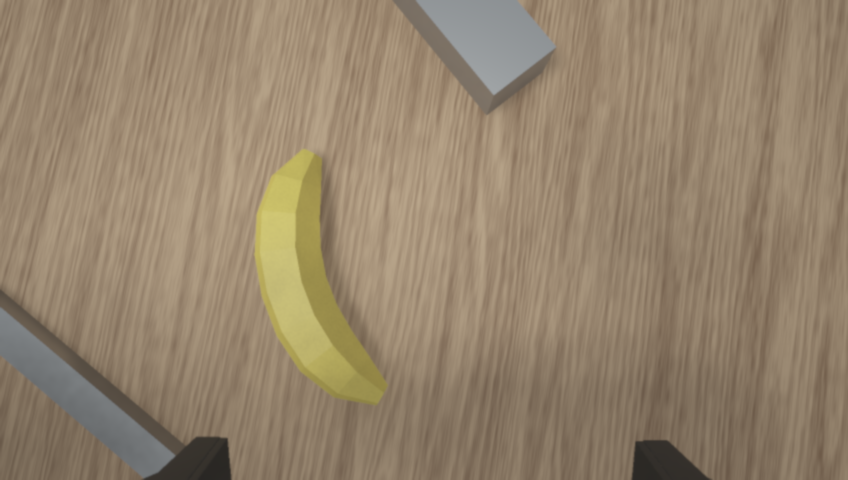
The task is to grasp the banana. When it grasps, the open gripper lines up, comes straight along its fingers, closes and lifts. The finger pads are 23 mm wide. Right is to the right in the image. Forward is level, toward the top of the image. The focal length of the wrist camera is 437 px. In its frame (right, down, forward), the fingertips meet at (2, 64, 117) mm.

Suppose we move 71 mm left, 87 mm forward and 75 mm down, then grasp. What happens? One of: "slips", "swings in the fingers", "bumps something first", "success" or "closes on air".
success

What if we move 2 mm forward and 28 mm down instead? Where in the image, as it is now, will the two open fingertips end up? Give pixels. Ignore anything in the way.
(270, 432) and (592, 435)

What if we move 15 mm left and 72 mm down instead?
(273, 399) and (520, 401)

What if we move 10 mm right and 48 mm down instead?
(315, 417) and (599, 420)

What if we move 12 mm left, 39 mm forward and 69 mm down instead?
(279, 309) and (526, 310)

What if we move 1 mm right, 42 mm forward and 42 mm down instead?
(288, 306) and (576, 307)
